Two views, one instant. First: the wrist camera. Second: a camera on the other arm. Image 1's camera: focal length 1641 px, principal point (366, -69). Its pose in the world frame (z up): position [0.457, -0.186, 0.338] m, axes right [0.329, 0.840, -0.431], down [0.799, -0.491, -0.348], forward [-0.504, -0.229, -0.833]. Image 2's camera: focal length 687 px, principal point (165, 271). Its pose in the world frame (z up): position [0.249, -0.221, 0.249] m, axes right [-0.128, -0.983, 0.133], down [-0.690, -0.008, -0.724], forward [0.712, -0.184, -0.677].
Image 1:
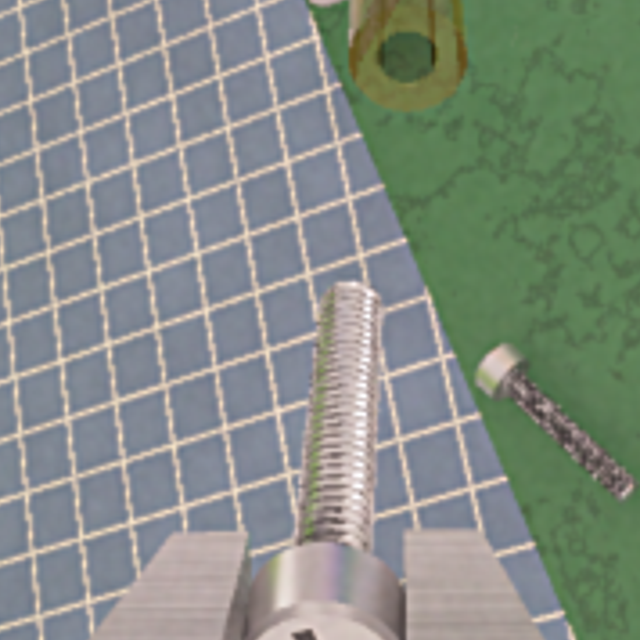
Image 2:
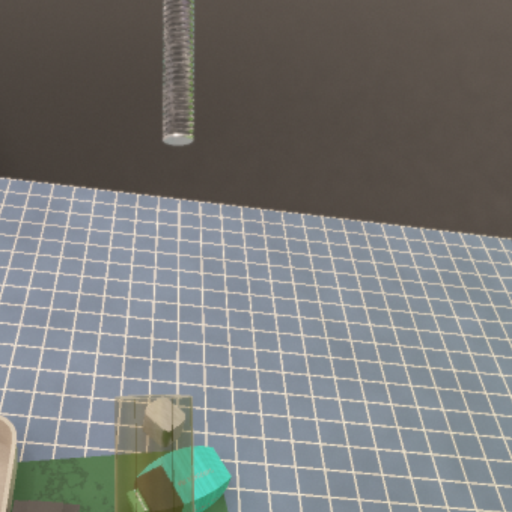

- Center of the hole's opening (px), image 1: (407, 59)
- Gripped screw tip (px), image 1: (350, 306)
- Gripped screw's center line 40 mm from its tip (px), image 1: (331, 553)
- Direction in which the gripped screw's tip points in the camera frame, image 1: [0.04, -0.40, 0.92]
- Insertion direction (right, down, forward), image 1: [0.02, -0.40, 0.92]
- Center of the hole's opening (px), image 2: (153, 396)
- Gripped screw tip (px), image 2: (178, 141)
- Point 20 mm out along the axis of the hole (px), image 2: (152, 313)
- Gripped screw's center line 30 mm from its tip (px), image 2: (178, 25)
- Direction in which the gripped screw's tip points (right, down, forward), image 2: [-0.01, 0.99, -0.12]
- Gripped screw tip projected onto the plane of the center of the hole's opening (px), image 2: (182, 396)
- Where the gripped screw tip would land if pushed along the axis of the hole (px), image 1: (361, 61)
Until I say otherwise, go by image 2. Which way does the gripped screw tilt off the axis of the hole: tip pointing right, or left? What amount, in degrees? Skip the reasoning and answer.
Left, 1 degree
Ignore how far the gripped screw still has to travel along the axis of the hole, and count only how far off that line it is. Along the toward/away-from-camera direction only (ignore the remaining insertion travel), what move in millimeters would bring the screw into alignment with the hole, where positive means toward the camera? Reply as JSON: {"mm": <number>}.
{"mm": -2.3}
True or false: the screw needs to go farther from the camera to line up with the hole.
True
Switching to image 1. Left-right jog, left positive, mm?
-7.3 mm
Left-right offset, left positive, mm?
7.3 mm
